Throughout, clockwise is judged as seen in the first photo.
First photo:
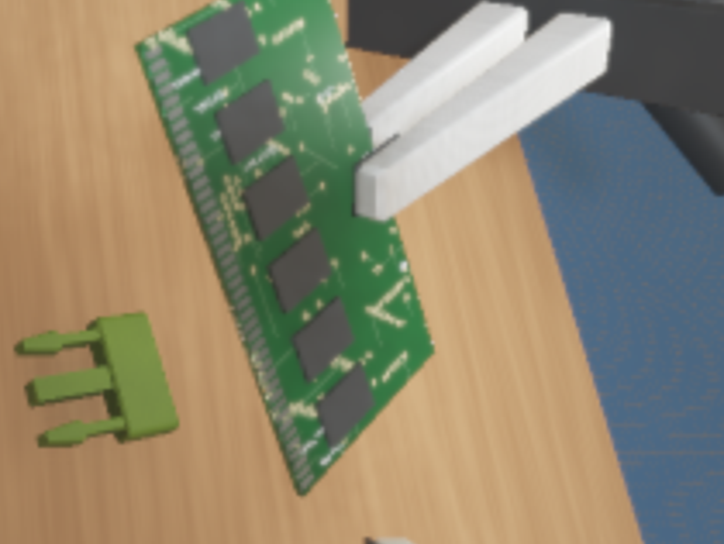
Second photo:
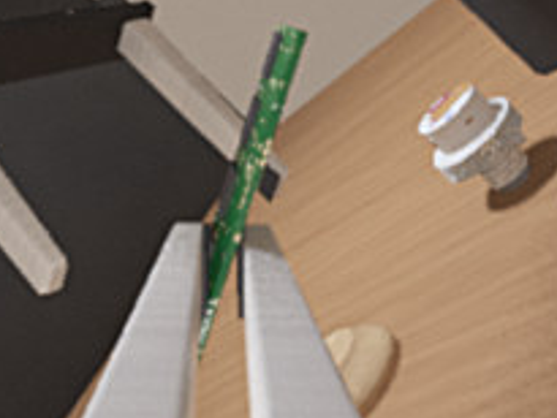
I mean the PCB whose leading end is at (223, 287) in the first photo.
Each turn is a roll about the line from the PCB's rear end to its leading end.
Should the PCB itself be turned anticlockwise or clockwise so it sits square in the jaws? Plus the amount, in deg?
18° clockwise
